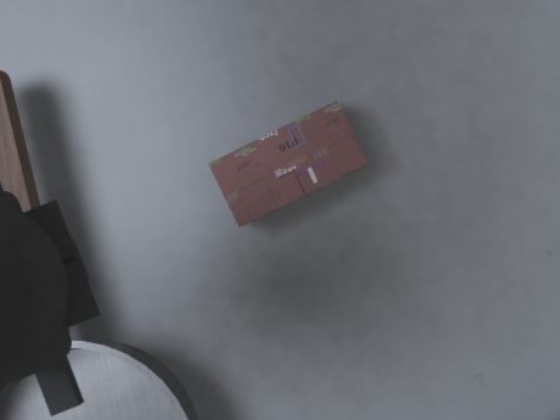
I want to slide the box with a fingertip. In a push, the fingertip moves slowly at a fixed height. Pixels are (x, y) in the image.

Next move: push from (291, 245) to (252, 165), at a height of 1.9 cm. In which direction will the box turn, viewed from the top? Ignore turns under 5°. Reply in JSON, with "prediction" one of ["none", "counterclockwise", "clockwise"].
{"prediction": "clockwise"}

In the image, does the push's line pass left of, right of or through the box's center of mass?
Left of it

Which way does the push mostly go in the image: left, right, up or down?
up
